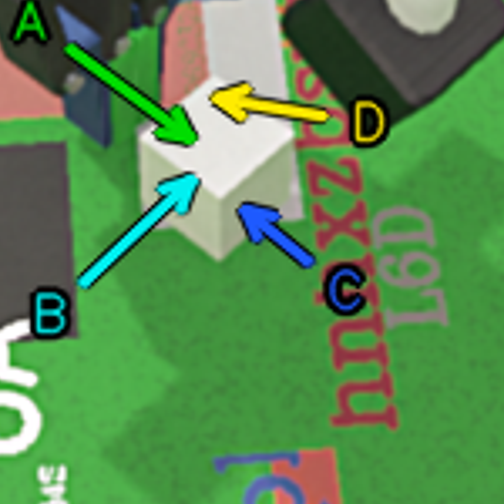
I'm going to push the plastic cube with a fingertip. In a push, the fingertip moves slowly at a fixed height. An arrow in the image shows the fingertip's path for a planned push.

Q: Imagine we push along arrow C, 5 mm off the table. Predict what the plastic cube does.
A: It slides along with almost no turn.
